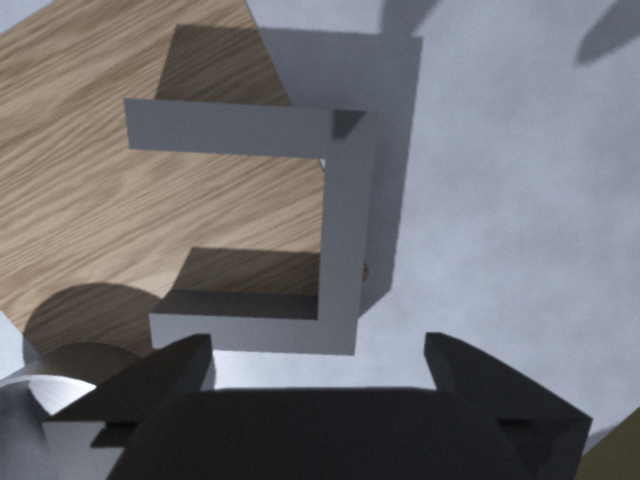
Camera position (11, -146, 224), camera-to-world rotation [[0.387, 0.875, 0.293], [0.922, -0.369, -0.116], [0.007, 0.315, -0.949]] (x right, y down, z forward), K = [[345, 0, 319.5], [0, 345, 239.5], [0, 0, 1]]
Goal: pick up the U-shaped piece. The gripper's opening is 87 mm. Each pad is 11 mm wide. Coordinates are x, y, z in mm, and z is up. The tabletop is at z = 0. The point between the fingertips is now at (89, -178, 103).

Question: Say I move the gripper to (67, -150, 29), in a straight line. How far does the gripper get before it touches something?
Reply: All the way
